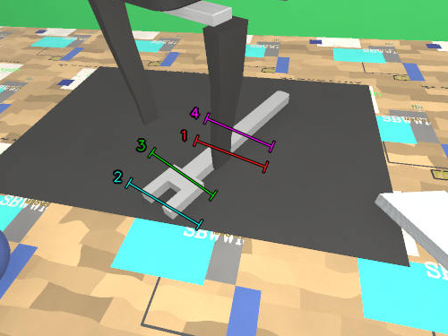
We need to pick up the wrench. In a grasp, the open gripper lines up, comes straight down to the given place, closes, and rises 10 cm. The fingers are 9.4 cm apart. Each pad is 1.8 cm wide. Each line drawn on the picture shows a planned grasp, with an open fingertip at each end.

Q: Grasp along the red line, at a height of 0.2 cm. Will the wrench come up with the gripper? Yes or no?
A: Yes
